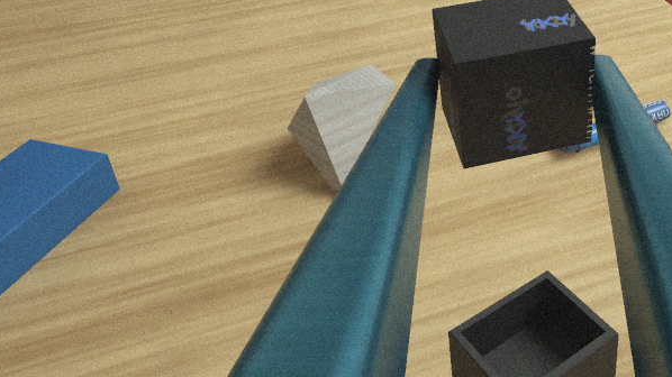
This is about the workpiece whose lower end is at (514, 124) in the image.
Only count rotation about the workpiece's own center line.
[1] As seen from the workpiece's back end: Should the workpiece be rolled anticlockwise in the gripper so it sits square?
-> No
